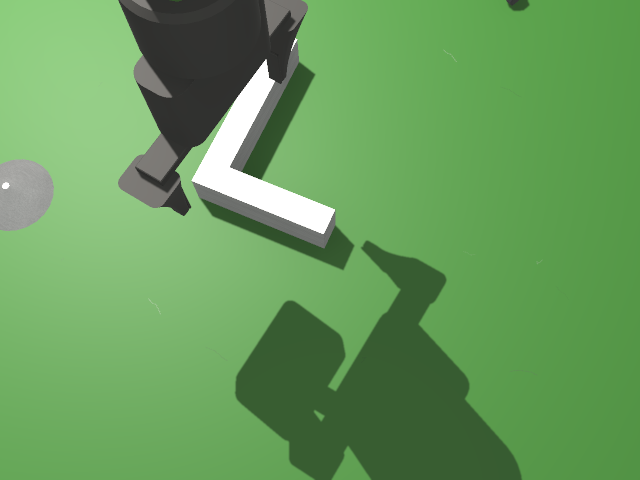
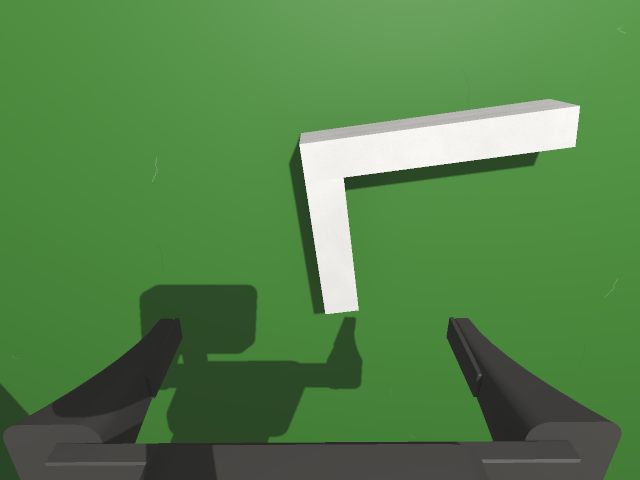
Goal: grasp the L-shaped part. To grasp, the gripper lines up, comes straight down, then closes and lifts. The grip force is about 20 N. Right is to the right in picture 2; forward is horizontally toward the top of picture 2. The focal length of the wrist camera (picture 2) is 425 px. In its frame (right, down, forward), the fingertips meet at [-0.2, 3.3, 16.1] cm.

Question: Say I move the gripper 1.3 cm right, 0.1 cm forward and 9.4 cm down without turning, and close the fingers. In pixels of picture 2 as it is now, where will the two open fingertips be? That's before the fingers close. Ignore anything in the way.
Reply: [249, 227] and [423, 227]

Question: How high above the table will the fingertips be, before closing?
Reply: 3.7 cm

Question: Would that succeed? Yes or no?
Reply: No

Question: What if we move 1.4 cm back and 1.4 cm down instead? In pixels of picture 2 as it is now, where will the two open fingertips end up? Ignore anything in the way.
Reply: [196, 335] and [435, 335]

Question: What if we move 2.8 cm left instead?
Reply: [107, 328] and [374, 327]

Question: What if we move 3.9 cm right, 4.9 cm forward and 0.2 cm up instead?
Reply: [279, 206] and [587, 207]

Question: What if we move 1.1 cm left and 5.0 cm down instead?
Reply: [188, 265] and [396, 265]

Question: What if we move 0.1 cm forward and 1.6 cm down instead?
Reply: [191, 302] and [437, 302]

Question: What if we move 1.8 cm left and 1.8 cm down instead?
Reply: [149, 301] and [392, 301]

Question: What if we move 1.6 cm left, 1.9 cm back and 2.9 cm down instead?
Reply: [170, 324] and [390, 324]

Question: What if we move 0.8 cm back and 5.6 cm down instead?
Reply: [215, 274] and [414, 274]
